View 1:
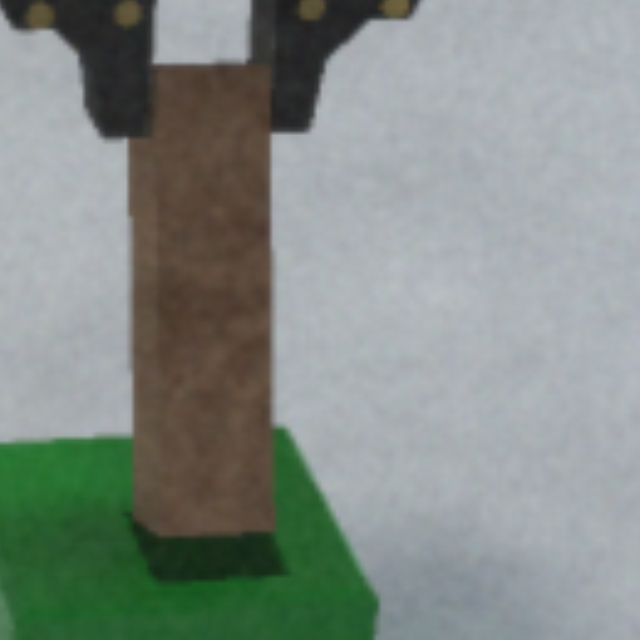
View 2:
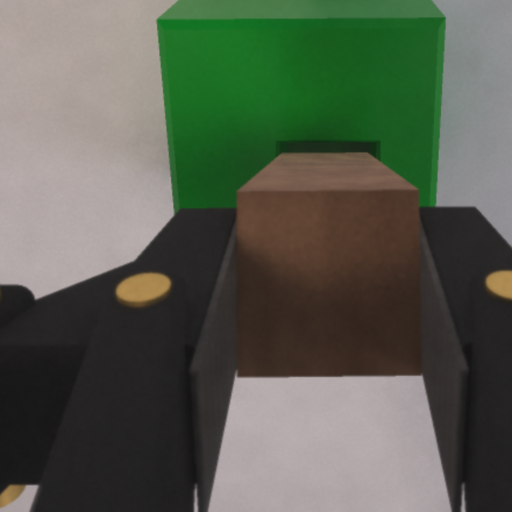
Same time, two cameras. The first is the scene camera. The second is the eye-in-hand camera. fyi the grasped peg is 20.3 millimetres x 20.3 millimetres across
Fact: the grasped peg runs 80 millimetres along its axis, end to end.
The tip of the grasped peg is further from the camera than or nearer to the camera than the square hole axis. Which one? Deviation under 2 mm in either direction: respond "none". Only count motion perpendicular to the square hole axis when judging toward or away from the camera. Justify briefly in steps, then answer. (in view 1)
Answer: View 1: tip at [203, 524], square hole at [206, 542]
View 2: tip at [324, 196], square hole at [328, 187]
Let g be the gap along the axis, d the offset away from view 1's camera, and s the offset to the right in view 1
s ≈ -0.8 mm
In view 1 it looks 3.2 mm out along the axis: 0.86 g + 0.52 d = 3.2
In view 2 it looks 2.0 mm out along the axis: 0.46 g - 0.85 d + 0.25 s = 2.0
Solving: g = 4.0 mm, d = -0.4 mm
Final answer: none

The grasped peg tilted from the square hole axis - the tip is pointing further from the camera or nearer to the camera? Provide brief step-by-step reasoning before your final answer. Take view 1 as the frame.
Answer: If it were straight, the grasped peg would be seen about 59° from end-on
It's seen about 80° from end-on
Its tail end leans 80 - 59 = 21° further from the camera, so its tip points nearer to the camera
Final answer: Nearer

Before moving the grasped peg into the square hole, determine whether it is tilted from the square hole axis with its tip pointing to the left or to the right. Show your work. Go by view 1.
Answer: Tip at [203, 524]
50 mm back along its center line: [199, 241]
If it were straight, that would be at [224, 271]
The difference has a component of 27.7 px to the left
At about 5.83 px/mm, that's 27.7 / 5.83 = 4.8 mm
Its tail end leans asin(4.8 / 50) = 6° that way, so its tip points to the right
Final answer: Right

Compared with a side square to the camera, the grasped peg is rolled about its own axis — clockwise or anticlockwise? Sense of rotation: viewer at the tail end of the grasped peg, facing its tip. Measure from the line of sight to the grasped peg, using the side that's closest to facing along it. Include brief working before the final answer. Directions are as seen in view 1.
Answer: Across its tip, its midline runs from [147, 527] to [259, 521]
Square to the camera, that would run from [145, 525] to [261, 523]
So it's rolled about 14° anticlockwise
Final answer: Anticlockwise
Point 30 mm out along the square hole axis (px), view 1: [218, 394]
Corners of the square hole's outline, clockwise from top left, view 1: [128, 513], [252, 505], [285, 572], [158, 581]
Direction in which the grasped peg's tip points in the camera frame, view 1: [0.01, 0.99, 0.15]
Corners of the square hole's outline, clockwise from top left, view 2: [279, 144], [376, 143], [374, 228], [282, 229]
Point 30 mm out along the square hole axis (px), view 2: [329, 258]
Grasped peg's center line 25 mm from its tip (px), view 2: [325, 211]
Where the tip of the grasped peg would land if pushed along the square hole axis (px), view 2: [324, 188]
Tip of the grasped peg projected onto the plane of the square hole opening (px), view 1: [201, 543]
